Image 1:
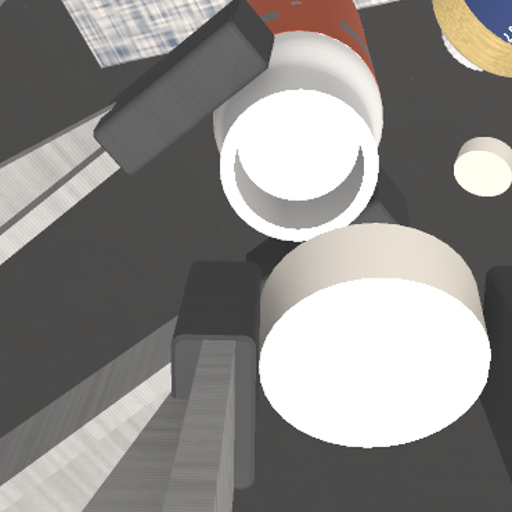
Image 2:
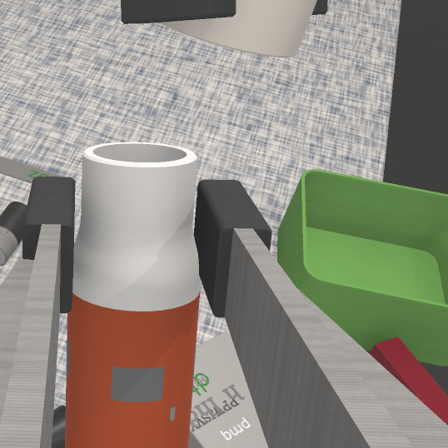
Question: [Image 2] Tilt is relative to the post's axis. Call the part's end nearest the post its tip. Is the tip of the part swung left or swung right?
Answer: It's swung left.
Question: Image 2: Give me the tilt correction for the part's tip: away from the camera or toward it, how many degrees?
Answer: Toward the camera, 7°
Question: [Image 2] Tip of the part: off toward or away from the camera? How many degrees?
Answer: Away, 7°
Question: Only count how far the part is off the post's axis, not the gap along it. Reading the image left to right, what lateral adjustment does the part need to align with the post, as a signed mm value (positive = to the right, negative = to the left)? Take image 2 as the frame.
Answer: -14.9 mm
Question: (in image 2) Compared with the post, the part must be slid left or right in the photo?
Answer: Left
